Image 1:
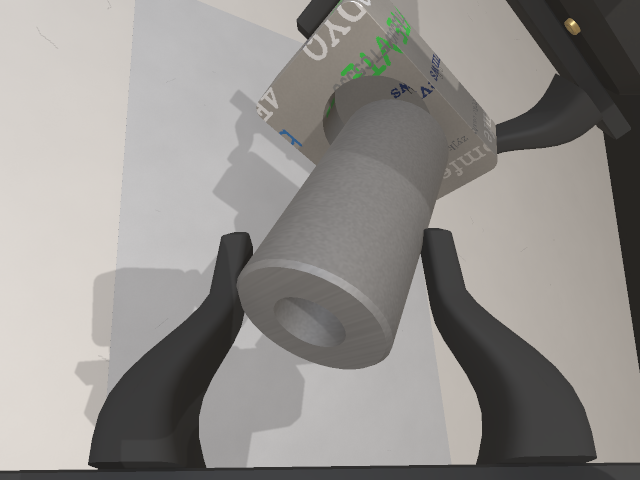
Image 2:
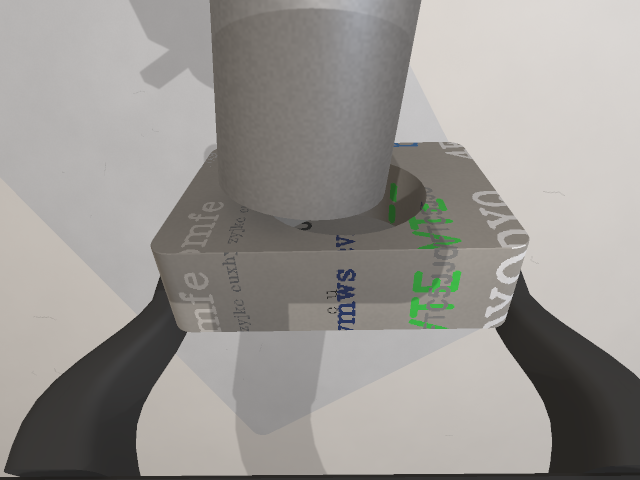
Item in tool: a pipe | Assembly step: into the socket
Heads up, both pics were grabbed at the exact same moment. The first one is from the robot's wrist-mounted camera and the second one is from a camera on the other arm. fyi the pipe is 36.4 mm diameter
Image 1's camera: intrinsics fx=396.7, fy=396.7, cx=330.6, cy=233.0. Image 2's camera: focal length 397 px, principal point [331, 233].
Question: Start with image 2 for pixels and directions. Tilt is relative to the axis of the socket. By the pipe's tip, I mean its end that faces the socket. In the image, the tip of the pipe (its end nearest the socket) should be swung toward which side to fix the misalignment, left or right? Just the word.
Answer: right
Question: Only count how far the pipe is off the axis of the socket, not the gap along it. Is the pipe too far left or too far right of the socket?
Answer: left
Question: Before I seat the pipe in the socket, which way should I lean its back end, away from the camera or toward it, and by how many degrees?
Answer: Toward the camera, by 2 degrees.
